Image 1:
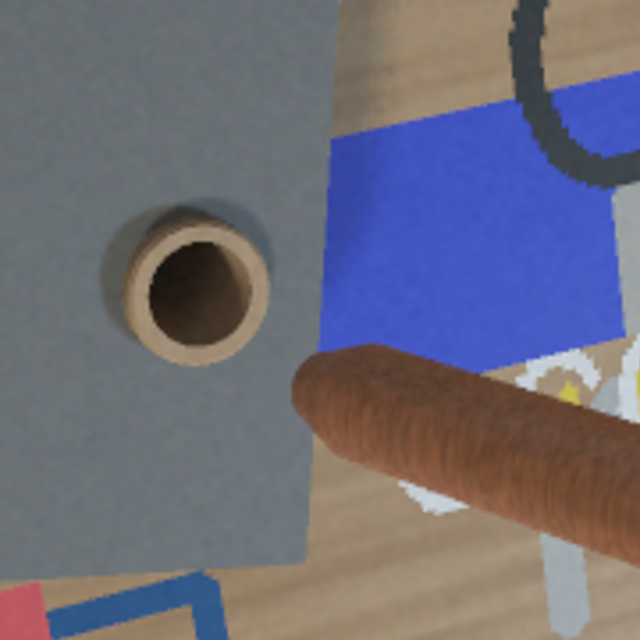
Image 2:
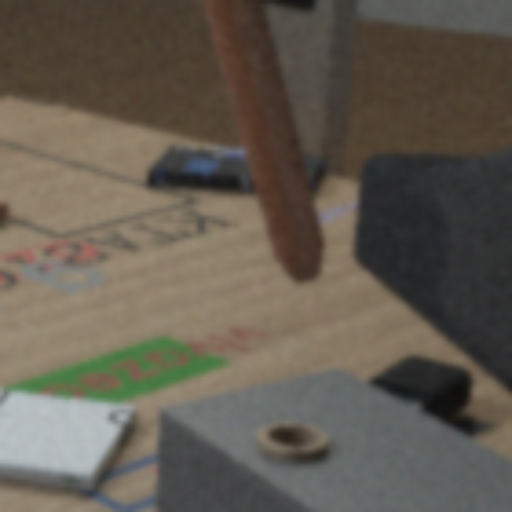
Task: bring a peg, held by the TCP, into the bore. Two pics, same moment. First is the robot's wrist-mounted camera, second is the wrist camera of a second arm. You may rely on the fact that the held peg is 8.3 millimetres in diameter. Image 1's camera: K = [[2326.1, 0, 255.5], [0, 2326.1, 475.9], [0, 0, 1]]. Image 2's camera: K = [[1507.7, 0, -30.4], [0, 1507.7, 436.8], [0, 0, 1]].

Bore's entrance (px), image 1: (200, 294)
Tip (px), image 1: (317, 386)
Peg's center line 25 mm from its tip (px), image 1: (578, 474)
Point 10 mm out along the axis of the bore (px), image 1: (236, 323)
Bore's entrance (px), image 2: (293, 436)
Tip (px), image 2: (306, 274)
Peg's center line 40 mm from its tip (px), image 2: (246, 50)
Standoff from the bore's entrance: 29.0 mm
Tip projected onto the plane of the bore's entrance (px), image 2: (292, 436)
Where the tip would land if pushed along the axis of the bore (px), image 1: (201, 294)

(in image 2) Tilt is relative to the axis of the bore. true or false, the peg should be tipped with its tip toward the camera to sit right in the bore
true

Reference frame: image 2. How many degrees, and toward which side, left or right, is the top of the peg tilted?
16 degrees, left
